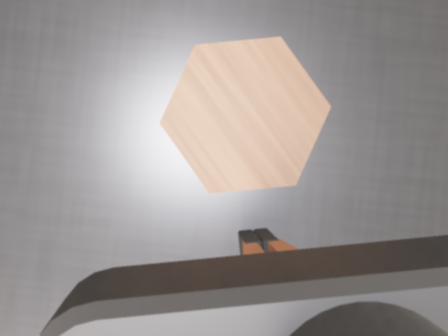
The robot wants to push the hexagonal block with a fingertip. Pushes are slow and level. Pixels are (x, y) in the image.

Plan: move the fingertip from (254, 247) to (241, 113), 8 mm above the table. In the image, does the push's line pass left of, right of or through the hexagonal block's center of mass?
Through it

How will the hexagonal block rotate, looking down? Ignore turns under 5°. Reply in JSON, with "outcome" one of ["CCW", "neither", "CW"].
{"outcome": "neither"}
